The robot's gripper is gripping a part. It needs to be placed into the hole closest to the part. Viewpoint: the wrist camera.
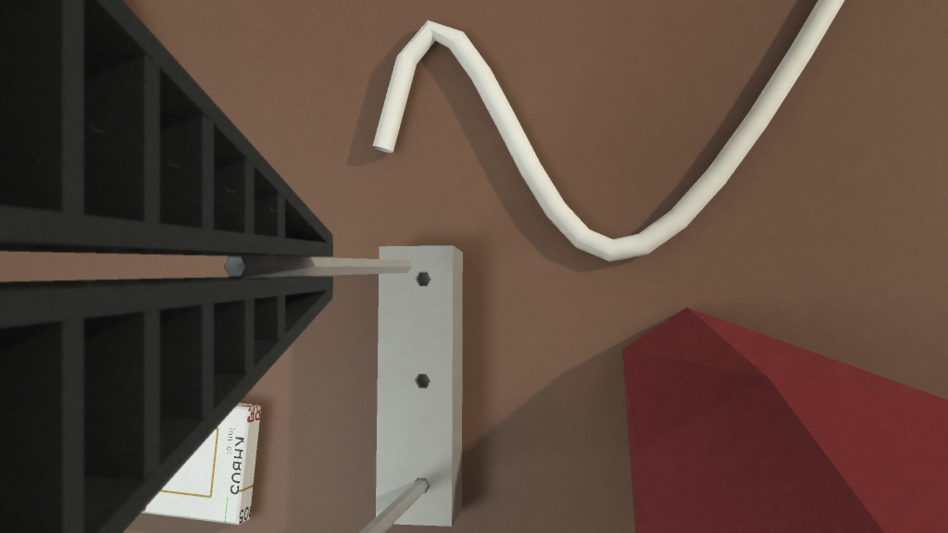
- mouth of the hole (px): (422, 279)
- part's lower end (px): (404, 266)
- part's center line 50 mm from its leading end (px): (312, 266)
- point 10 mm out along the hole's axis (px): (413, 276)
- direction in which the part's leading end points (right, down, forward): [0.19, 0.00, 0.98]
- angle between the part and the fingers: 0°
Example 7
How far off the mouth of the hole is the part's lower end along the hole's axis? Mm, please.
Hard to tell when looking along the axis: roughly 1 to 20 mm. A look from the side would help.
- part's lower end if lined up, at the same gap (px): (408, 274)
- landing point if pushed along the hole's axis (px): (419, 272)
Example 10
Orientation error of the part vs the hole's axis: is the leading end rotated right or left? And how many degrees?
right, 3°
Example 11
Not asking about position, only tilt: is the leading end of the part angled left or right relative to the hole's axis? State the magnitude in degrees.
right, 3°
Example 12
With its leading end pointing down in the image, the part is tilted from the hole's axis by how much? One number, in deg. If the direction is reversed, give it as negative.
-5
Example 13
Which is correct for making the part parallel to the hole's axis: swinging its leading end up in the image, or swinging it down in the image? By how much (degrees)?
down, 5°
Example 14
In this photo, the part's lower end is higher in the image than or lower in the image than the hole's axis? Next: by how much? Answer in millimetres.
higher, 1.7 mm
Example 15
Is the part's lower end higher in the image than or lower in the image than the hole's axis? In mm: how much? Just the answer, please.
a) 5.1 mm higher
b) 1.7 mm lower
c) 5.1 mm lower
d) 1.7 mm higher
d
